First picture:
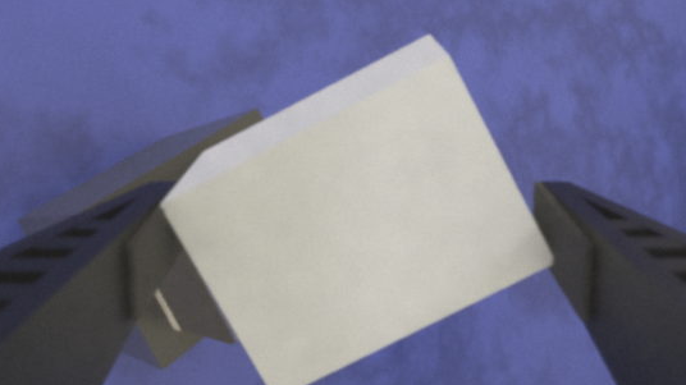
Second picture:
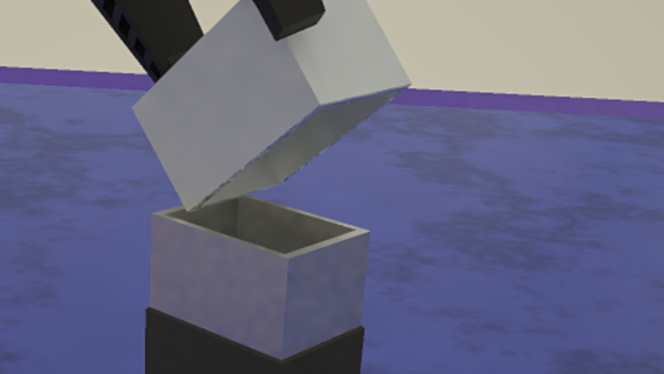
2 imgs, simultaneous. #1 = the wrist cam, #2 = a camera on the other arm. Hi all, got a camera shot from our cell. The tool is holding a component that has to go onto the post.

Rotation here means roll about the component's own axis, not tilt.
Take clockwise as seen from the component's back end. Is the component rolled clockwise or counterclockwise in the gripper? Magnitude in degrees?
28° counterclockwise
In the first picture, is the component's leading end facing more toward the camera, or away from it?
away
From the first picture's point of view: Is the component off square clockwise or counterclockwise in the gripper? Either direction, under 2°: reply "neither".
counterclockwise
